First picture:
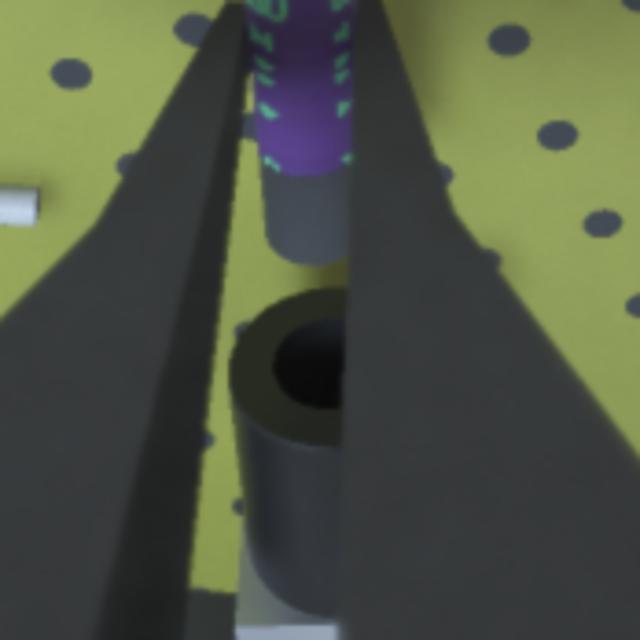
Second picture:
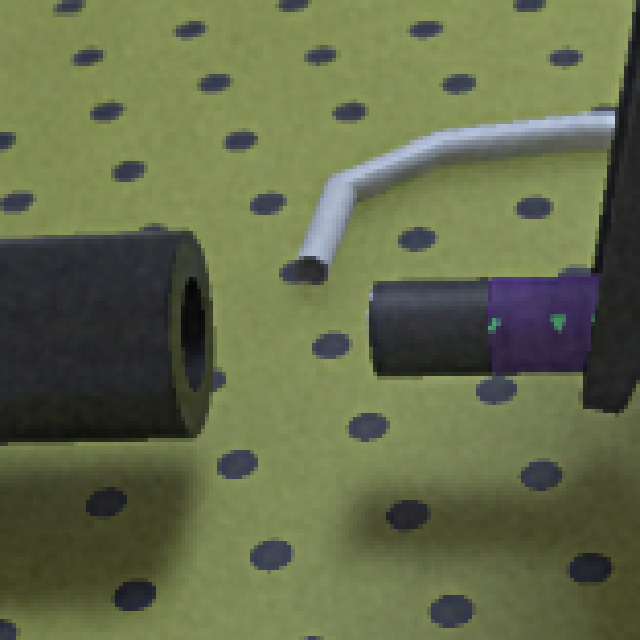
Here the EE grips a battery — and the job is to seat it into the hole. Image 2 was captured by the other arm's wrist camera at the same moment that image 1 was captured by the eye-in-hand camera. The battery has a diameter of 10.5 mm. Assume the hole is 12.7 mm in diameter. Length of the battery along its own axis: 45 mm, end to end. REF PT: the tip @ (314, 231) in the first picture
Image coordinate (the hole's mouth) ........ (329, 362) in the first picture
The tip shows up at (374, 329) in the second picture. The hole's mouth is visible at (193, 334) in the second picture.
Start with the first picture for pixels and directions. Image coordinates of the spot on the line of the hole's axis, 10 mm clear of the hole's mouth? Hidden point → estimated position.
(324, 300)
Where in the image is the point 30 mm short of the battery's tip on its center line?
(300, 8)
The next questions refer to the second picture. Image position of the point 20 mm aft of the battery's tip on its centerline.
(558, 324)
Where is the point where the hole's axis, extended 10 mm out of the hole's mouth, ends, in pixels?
(283, 331)
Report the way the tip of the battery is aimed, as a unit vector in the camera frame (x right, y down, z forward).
[-1.00, 0.01, 0.06]
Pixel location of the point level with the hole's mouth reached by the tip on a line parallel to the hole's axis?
(195, 335)
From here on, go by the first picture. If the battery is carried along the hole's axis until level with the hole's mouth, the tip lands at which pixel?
(324, 358)
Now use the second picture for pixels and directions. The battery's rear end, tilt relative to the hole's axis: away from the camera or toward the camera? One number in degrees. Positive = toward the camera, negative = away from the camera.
0.2
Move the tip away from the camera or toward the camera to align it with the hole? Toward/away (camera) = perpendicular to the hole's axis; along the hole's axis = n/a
toward
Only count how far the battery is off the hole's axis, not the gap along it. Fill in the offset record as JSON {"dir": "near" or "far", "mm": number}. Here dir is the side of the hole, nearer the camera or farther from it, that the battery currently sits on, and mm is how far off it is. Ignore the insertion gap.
{"dir": "far", "mm": 0.8}
